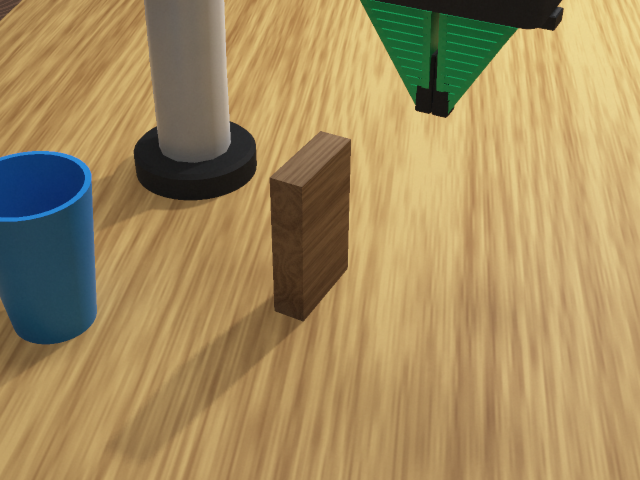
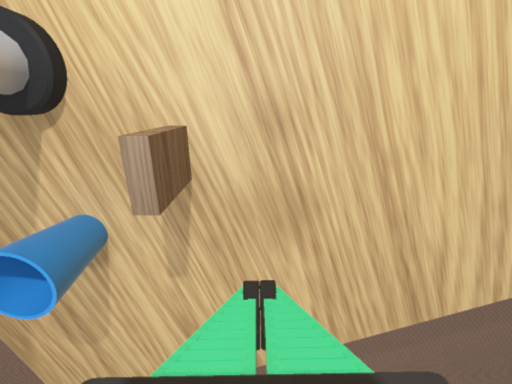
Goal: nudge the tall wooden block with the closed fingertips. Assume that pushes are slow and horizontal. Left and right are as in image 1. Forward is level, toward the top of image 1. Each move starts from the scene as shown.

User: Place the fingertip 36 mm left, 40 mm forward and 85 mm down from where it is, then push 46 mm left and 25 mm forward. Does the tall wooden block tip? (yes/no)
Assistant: yes

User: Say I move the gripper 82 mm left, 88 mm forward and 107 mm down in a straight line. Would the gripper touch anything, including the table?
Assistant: Yes.

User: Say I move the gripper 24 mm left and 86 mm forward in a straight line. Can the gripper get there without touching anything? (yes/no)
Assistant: yes
